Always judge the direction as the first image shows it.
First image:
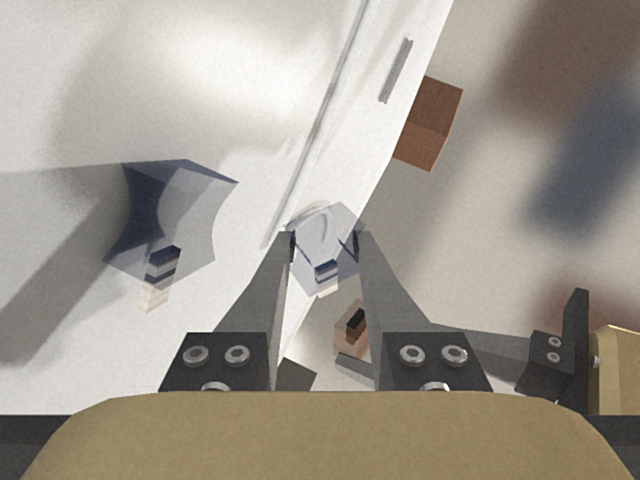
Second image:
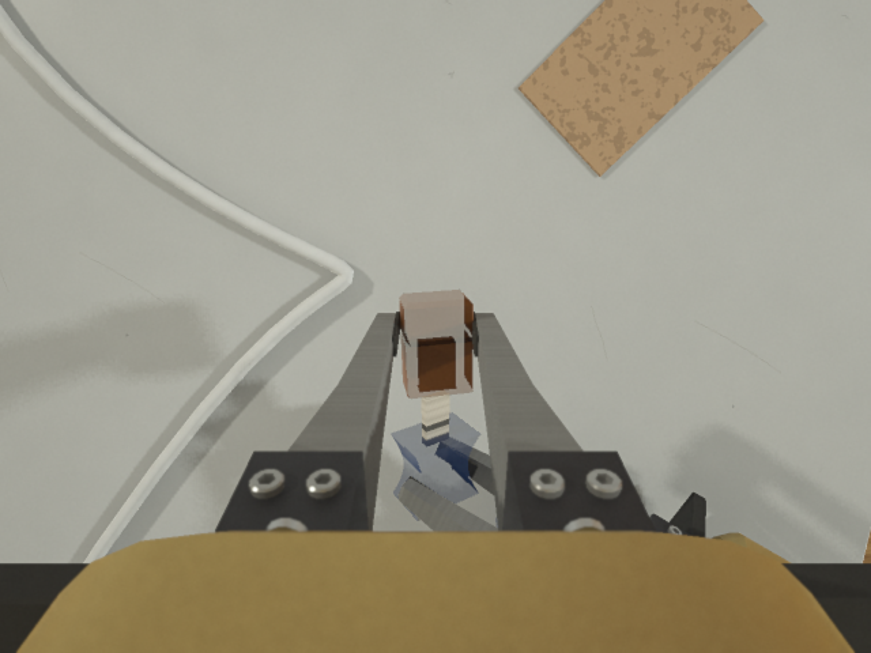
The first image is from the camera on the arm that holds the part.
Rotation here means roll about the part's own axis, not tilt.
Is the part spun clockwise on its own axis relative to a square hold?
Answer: no
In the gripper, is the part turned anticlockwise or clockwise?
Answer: anticlockwise
